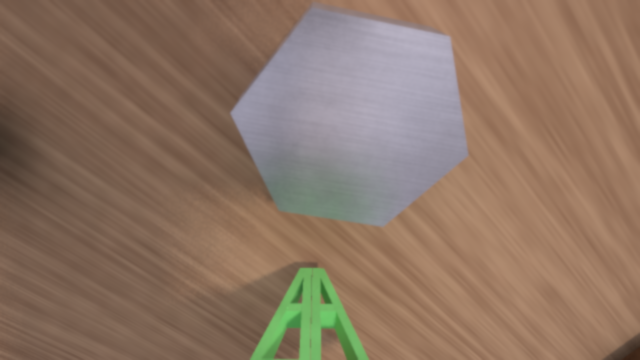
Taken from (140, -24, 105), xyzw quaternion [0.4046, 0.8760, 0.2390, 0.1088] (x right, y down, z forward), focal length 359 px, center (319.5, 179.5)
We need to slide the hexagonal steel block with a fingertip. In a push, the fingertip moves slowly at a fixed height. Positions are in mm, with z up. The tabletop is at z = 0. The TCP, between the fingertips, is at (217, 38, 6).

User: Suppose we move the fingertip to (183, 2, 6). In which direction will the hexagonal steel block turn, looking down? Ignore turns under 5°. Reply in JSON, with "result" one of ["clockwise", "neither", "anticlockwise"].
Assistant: {"result": "clockwise"}

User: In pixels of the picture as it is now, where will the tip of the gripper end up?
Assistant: (291, 158)

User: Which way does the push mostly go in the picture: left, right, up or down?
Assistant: up

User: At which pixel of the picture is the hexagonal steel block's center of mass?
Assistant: (350, 123)

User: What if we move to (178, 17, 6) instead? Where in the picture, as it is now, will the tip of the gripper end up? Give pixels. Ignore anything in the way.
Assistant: (338, 175)

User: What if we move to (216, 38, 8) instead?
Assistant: (313, 275)

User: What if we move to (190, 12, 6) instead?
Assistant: (301, 189)
